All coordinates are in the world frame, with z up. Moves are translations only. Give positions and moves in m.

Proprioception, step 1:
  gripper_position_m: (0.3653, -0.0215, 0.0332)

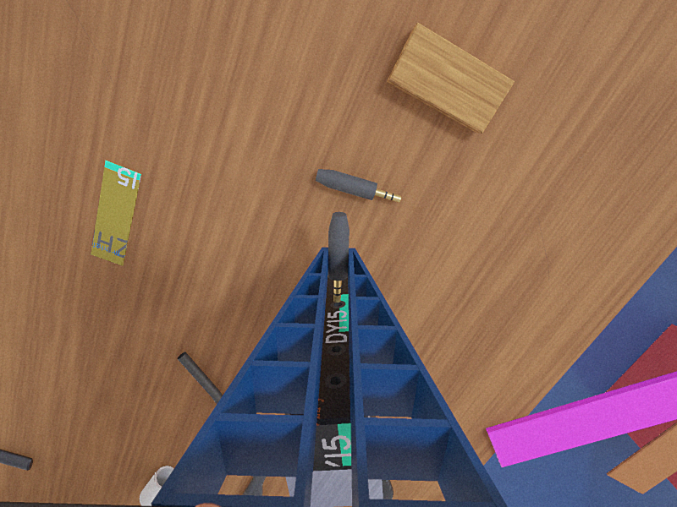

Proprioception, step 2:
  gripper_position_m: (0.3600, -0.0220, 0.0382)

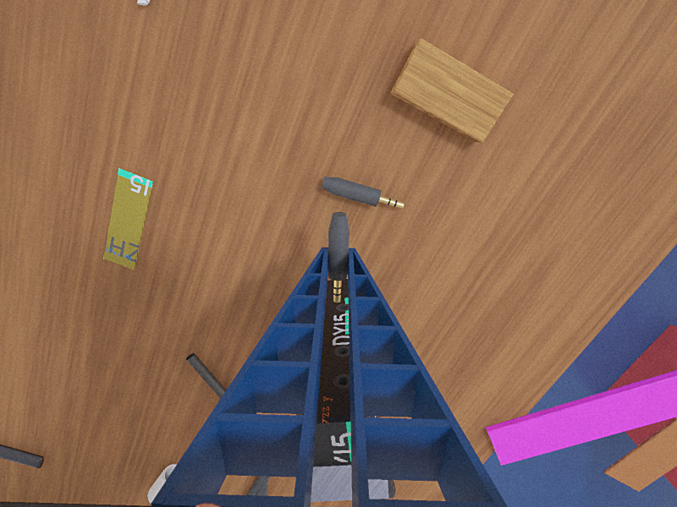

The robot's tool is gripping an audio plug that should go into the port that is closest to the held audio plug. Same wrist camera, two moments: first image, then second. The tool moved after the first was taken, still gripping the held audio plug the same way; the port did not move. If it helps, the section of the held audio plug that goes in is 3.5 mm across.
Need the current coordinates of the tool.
(0.3600, -0.0220, 0.0382)
